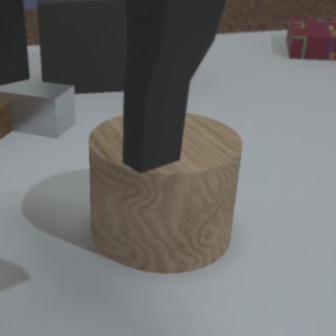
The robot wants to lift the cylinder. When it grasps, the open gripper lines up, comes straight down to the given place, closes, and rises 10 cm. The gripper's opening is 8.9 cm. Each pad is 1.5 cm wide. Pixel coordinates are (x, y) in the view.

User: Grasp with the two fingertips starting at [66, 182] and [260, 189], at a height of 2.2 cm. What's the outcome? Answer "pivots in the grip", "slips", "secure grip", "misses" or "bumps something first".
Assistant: secure grip
